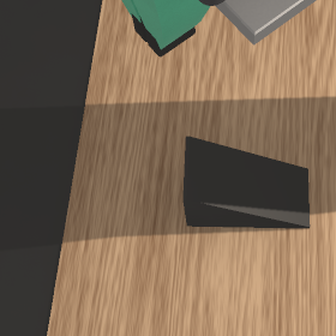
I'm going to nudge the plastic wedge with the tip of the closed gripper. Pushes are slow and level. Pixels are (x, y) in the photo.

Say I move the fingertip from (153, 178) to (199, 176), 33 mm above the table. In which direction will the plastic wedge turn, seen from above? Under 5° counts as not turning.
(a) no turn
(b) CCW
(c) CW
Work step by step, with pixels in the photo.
In the photo, it goes mostly right.
The center of mass is at (231, 188). Projected to the push's height, it's at (231, 177).
The push's line passes through the center of mass.
Pushing right, through the center of mass, slides it with almost no turn.
Answer: a
